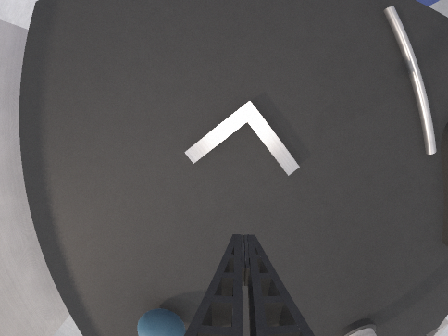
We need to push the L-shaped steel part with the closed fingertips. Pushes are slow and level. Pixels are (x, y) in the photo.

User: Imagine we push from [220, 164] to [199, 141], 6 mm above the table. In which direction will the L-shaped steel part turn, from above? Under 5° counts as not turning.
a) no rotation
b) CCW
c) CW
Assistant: c
